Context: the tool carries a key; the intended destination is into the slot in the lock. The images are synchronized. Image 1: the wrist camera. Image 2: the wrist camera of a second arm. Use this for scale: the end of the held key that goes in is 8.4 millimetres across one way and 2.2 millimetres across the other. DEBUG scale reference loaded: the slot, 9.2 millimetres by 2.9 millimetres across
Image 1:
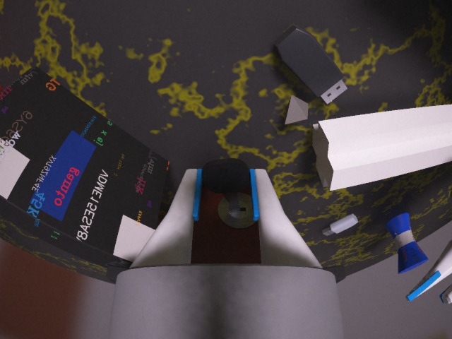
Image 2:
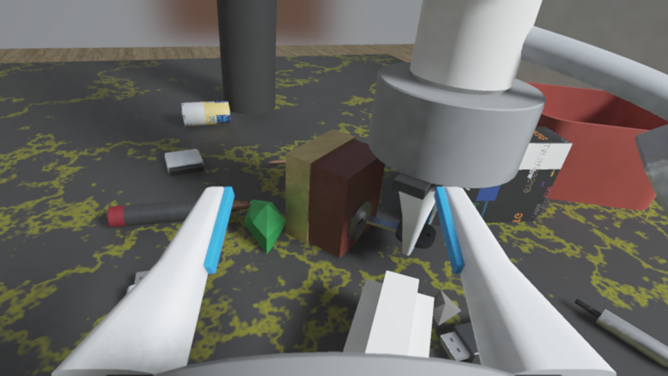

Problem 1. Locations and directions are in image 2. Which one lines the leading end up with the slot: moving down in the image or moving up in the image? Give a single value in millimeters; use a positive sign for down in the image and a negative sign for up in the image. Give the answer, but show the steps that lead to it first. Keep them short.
Leading end at [363, 217], slot at [360, 221]
Gap along the axis ≈ 0.4 mm
Pushed straight in, it lands at [363, 216]
Its miss has a component of 5.1 px up in the image
Scale that way ≈ 1.45 px/mm
Offset = 5.1 / 1.45 = 3.5 mm
Answer: +3.5
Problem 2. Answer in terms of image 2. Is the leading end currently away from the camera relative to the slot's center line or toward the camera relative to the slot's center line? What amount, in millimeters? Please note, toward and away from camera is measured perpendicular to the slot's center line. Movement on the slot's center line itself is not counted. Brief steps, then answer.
Image 2: leading end at [363, 217], slot at [360, 221]
Image 1: leading end at [234, 211], slot at [239, 209]
Let g be the gap along the axis, d the offset away from image 2's camera, and s the offset downward in image 2
s ≈ -3.5 mm
In image 2 it looks 0.8 mm out along the axis: 0.94 g + 0.35 d = 0.8
In image 1 it looks -2.8 mm across the axis (right is positive): -0.88 d + 0.48 s = -2.8
Solving: g = 0.4 mm, d = 1.3 mm
Answer: Away, 1.3 mm
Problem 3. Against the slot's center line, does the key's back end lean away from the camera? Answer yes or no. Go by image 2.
Yes
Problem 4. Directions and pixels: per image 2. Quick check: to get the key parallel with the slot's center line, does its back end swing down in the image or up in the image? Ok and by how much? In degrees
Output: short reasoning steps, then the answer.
Leading end at [363, 217]
30 mm back along its center line: [406, 230]
If it were straight, that would be at [403, 234]
The difference has a component of 5.5 px up in the image
At about 1.52 px/mm, that's 5.5 / 1.52 = 3.6 mm
Its back end leans asin(3.6 / 30) = 7° that way, so its leading end points down in the image
Answer: Down, 7 degrees
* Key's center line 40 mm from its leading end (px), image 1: [225, 173]
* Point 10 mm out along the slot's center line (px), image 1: [240, 201]
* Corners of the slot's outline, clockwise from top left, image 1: [232, 207], [245, 207], [245, 211], [232, 211]
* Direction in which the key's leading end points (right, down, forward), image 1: [0.16, 0.66, 0.73]
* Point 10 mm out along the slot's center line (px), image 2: [373, 227]
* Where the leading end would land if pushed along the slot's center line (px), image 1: [234, 211]
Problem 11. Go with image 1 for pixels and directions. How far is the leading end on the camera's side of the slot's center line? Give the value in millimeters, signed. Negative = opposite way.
+2.5
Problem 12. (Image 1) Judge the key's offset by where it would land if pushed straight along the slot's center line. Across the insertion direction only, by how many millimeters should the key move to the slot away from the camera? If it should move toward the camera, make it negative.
+2.5 mm
